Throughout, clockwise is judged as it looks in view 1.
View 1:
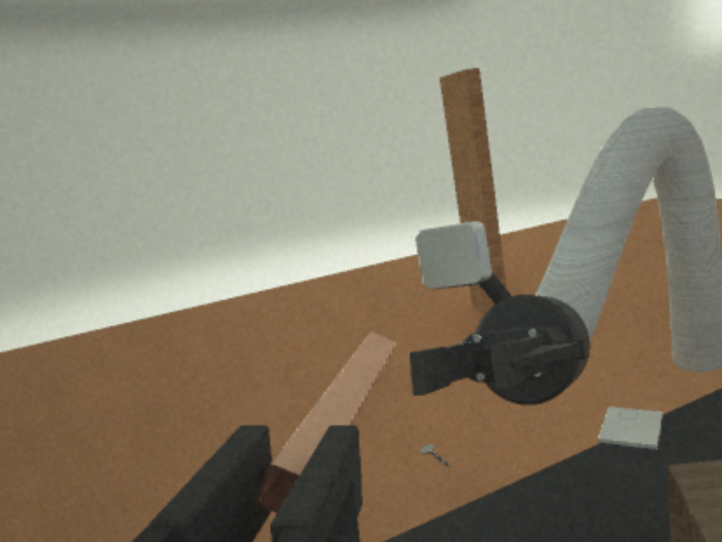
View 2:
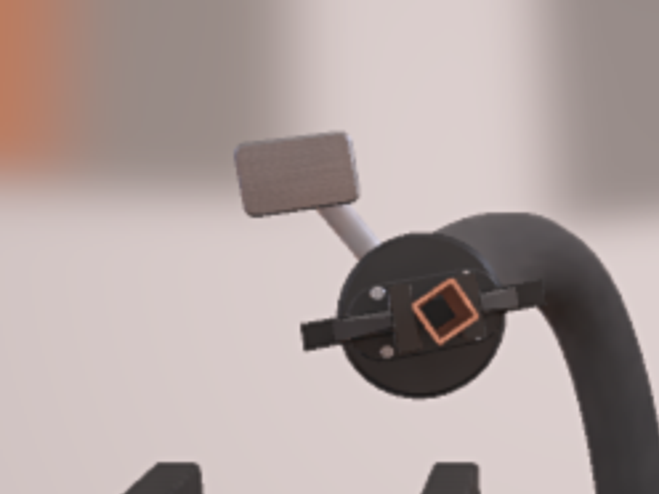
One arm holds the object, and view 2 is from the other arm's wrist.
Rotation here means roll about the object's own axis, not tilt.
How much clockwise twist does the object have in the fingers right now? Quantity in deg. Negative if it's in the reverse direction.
24
